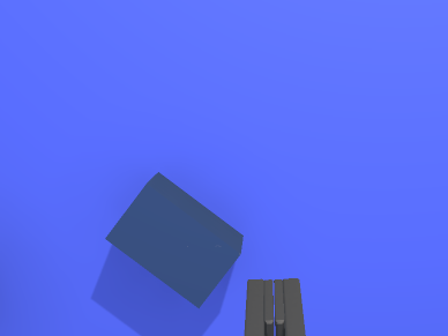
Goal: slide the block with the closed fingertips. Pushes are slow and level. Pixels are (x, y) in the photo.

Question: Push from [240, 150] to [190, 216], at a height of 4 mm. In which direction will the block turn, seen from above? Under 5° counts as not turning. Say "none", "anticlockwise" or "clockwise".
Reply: none
